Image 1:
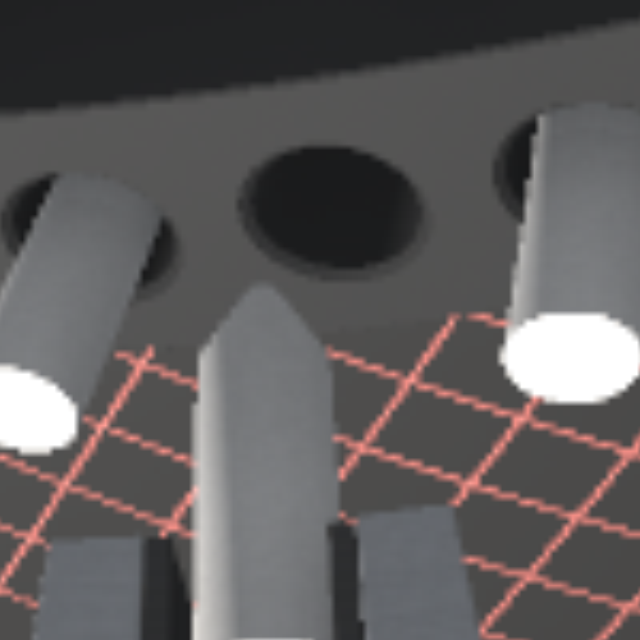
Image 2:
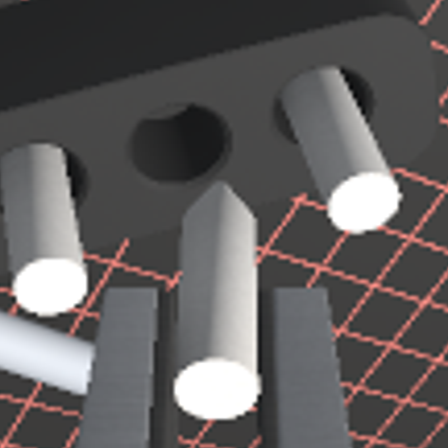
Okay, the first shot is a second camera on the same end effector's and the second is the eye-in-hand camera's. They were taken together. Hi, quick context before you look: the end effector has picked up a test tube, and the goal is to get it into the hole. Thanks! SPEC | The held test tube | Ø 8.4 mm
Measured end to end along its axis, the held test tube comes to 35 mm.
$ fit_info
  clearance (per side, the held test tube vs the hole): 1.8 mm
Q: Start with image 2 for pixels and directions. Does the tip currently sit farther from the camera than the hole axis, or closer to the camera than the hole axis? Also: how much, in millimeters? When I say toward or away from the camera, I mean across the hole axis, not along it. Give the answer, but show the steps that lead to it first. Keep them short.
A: Image 2: tip at (219, 188), hole at (178, 148)
Image 1: tip at (262, 294), hole at (334, 215)
Let g be the gap along the axis, d the offset away from image 2's camera, and s the offset to the right in image 2
s ≈ 3.2 mm
In image 2 it looks 6.0 mm out along the axis: 0.59 g + 0.81 d - 0.01 s = 6.0
In image 1 it looks 6.7 mm out along the axis: 0.66 g - 0.64 d + 0.39 s = 6.7
Solving: g = 9.1 mm, d = 0.8 mm
So: 0.8 mm farther
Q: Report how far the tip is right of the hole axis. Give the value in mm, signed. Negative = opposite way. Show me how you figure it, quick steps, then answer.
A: Tip at (219, 188), hole at (178, 148)
Gap along the axis ≈ 9.1 mm
Pushed straight in, it lands at (205, 145)
Its miss has a component of 25.9 px right
Scale that way ≈ 8.11 px/mm
Offset = 25.9 / 8.11 = 3.2 mm
So: +3.2
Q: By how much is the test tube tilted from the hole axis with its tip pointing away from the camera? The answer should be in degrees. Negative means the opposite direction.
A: +5
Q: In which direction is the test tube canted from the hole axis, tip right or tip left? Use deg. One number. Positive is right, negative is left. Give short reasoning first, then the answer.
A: Tip at (219, 188)
30 mm back along its center line: (216, 358)
If it were straight, that would be at (276, 360)
The difference has a component of 55.5 px left
At about 9.79 px/mm, that's 55.5 / 9.79 = 5.7 mm
Its back end leans asin(5.7 / 30) = 11° that way, so its tip points right
So: +11
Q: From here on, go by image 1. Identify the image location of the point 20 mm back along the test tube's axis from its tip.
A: (267, 500)
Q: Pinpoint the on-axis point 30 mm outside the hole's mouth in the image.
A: (249, 509)
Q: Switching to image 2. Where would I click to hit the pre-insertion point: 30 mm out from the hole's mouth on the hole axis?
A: (226, 306)
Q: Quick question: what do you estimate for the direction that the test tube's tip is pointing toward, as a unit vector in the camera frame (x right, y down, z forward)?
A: [-0.02, -0.65, 0.76]
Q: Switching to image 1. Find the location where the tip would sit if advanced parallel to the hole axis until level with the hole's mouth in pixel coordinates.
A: (287, 214)
